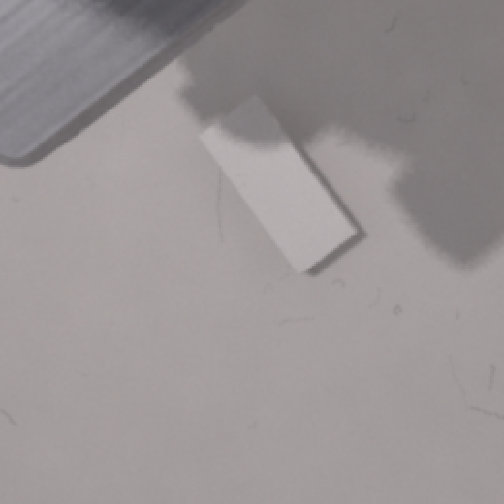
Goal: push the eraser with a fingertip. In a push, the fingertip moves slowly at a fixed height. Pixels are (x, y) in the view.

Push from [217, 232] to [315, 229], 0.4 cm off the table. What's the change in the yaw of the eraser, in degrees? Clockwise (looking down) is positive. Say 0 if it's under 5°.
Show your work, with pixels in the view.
In the view, it goes mostly right.
The center of mass is at [279, 184].
The push's line passes below the center of mass.
Pushing right, below the center of mass, turns it counterclockwise.
Answer: -29
